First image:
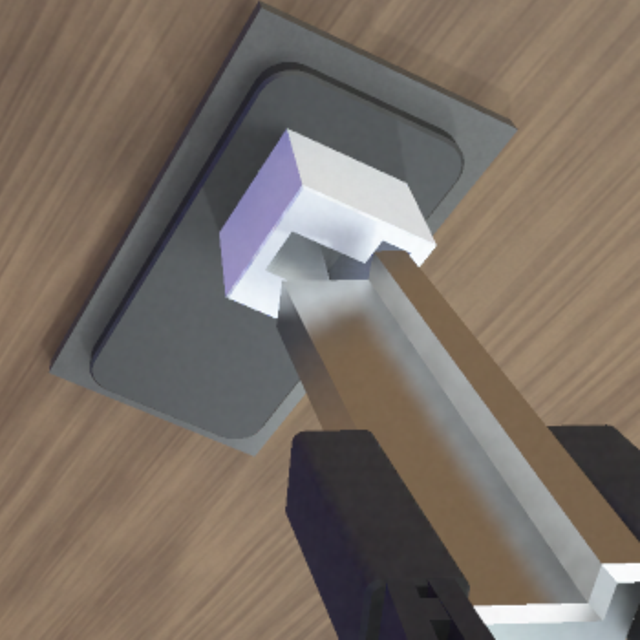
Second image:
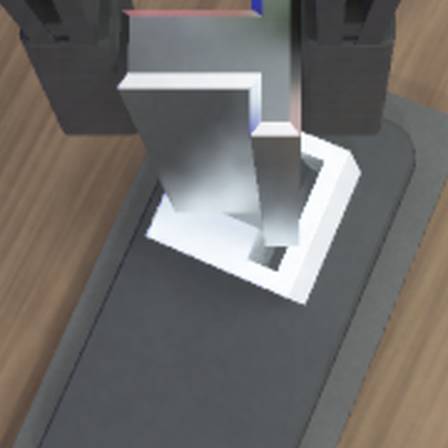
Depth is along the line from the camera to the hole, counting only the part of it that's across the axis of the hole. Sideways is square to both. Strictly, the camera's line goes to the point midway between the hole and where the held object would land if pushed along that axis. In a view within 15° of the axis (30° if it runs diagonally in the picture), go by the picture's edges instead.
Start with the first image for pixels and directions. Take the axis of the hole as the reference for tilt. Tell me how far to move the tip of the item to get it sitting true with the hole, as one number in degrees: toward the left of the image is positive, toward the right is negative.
-9°
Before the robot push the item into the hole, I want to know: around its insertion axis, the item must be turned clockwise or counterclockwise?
Clockwise
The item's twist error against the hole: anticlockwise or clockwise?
The twist error is anticlockwise.
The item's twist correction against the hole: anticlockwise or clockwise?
The twist correction is clockwise.
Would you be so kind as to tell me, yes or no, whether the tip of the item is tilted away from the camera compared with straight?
Yes
